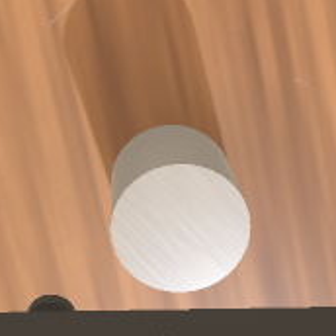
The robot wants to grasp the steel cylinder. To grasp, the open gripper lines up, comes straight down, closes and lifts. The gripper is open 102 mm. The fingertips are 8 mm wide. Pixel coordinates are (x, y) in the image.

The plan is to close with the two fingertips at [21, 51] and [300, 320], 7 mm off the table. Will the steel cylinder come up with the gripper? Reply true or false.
true
